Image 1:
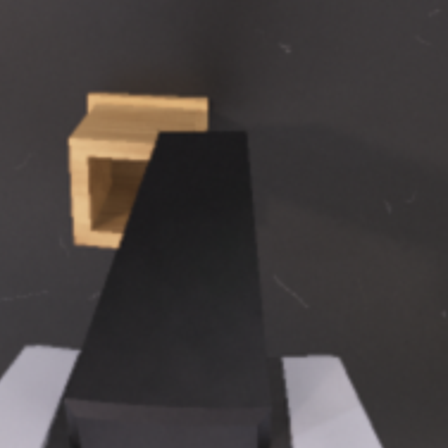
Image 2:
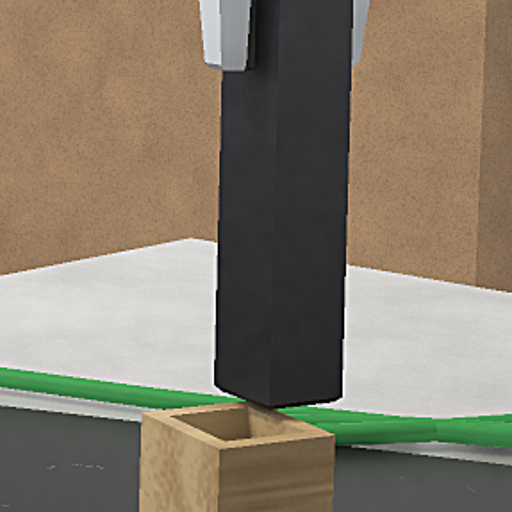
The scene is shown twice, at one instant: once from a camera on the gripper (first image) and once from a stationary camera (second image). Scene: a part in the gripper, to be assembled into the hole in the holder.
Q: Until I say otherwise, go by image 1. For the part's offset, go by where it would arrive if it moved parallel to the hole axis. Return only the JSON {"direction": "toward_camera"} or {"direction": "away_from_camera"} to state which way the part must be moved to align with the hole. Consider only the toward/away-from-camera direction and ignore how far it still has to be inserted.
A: {"direction": "away_from_camera"}
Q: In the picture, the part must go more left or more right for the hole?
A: More left
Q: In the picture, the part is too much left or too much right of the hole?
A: Too much right
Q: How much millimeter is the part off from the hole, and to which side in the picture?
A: 13.3 mm to the right
